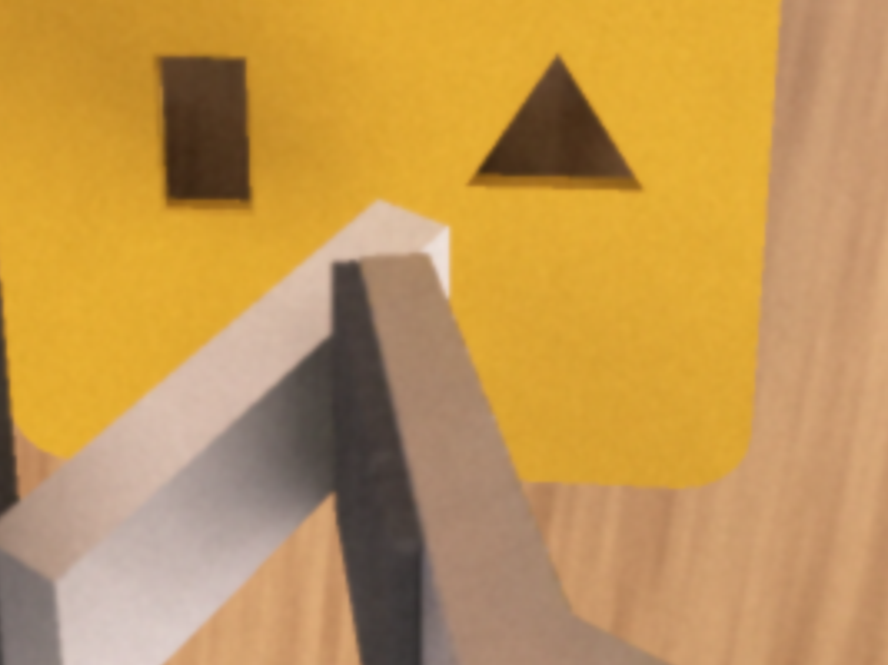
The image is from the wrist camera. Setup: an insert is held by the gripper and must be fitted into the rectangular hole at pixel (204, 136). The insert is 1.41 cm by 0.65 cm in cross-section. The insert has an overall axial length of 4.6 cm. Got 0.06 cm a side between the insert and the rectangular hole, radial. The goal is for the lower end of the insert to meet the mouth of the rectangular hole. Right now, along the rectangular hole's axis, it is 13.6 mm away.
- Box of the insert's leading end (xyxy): [378, 199, 448, 374]
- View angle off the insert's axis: 47 deg
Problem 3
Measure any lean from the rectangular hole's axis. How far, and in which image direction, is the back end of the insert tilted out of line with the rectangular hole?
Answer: 33° to the left
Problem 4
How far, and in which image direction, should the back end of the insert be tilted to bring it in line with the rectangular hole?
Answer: 33° to the right
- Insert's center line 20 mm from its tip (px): (267, 422)
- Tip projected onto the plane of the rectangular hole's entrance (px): (410, 195)
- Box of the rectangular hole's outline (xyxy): [157, 58, 250, 212]
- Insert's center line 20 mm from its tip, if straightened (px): (419, 454)
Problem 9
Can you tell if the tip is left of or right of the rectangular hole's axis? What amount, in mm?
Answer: 18.5 mm right
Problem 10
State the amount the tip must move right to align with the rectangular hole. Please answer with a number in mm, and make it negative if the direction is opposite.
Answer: -18.5
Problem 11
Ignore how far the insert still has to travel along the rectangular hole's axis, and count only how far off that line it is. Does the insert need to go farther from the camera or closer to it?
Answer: Closer to the camera, by 4.1 mm.
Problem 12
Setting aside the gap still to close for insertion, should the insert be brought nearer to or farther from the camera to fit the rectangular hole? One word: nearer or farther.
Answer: nearer
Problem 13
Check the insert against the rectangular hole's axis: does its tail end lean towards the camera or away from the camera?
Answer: Away
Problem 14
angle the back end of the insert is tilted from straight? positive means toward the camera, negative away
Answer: -5°
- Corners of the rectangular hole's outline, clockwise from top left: (157, 58), (245, 60), (250, 212), (165, 210)
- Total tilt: 33 deg
